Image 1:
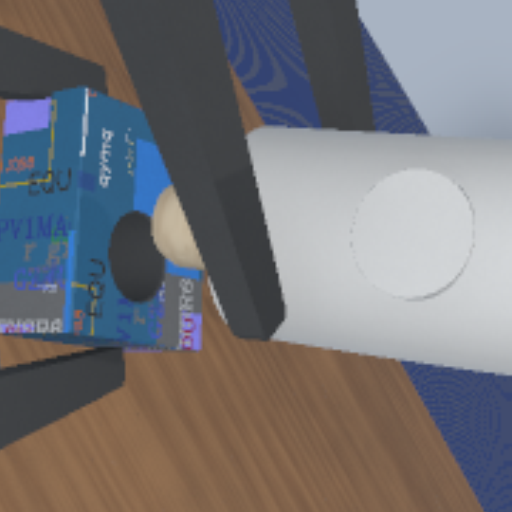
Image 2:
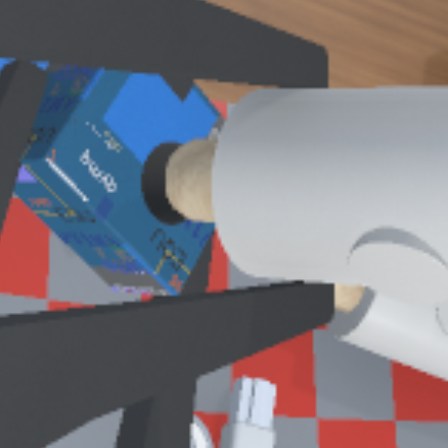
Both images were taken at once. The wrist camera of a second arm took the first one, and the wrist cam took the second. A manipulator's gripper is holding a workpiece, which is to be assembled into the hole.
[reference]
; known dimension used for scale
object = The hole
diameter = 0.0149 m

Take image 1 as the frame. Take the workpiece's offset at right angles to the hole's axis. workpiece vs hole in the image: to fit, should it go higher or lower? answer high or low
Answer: low
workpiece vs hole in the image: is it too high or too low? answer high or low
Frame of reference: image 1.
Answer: high
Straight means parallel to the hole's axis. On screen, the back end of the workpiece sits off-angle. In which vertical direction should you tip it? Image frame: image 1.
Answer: Up
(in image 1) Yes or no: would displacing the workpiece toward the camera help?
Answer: No
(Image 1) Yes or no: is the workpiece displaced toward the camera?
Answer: Yes
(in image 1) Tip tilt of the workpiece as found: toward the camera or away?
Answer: As found, the tip is tilted 2° toward the camera.
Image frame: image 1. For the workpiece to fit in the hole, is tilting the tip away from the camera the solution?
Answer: Yes
